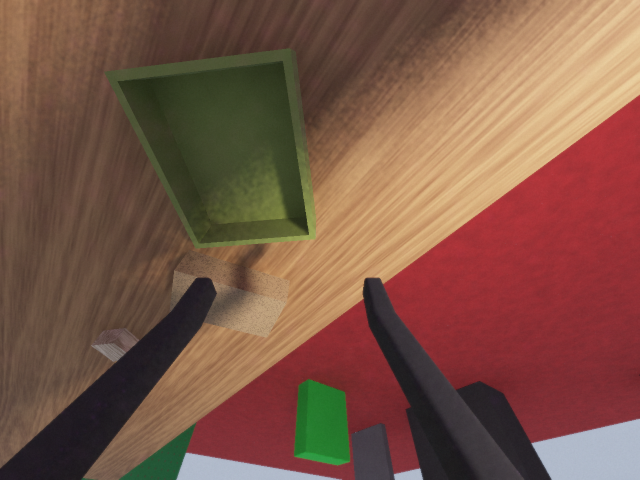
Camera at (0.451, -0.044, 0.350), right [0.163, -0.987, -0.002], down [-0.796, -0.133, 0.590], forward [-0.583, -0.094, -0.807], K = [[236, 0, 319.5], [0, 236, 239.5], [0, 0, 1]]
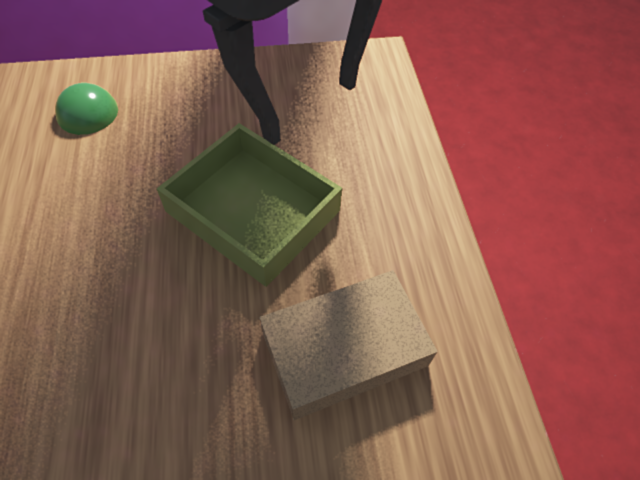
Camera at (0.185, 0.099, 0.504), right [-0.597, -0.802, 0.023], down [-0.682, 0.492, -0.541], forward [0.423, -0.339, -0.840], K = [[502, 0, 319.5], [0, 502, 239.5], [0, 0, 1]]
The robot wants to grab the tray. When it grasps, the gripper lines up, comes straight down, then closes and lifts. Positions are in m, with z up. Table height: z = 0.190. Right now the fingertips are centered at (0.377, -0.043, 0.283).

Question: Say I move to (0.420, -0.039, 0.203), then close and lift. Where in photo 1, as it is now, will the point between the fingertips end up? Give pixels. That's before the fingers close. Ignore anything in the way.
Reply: (302, 130)

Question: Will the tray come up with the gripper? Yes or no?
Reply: Yes

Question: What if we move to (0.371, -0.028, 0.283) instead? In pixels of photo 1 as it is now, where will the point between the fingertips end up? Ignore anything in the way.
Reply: (252, 292)

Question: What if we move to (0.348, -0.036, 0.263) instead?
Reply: (274, 294)

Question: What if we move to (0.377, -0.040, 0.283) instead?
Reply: (281, 285)

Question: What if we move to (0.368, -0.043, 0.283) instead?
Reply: (286, 301)

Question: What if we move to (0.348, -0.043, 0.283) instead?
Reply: (283, 327)

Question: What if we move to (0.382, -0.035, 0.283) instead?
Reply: (270, 276)

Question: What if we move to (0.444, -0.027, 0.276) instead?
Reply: (253, 87)

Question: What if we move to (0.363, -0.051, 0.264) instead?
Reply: (306, 280)
